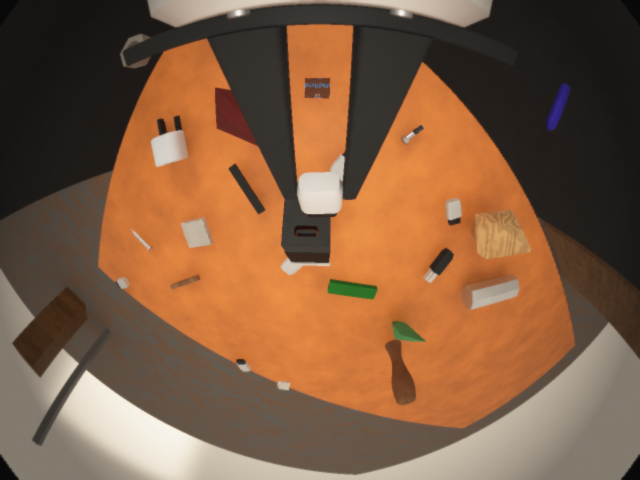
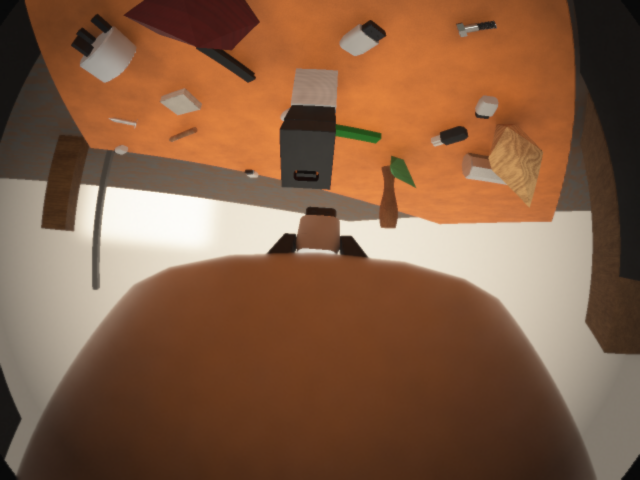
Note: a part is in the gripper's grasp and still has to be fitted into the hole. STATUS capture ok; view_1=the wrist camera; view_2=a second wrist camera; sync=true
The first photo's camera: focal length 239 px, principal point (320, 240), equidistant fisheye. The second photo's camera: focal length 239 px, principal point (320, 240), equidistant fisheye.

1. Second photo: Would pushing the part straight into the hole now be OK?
Not yet. Tilt the part's tail end 2.0 degrees right, pivoting on its tip. Move the part 11 mm left. Then guide it straight in.
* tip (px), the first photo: (321, 210)
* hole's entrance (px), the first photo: (306, 231)
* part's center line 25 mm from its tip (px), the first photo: (319, 187)
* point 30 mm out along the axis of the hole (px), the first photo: (302, 214)
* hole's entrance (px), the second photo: (306, 176)
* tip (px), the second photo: (321, 212)
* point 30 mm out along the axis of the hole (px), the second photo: (301, 204)
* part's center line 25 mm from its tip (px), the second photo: (317, 248)
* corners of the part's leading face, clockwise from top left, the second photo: (306, 206), (336, 208), (335, 219), (306, 217)
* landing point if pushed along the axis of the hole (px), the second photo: (322, 177)
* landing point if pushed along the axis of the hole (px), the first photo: (322, 231)
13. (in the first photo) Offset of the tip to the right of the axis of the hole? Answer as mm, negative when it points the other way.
10
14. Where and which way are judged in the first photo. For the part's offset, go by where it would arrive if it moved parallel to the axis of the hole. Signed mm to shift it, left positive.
10 mm
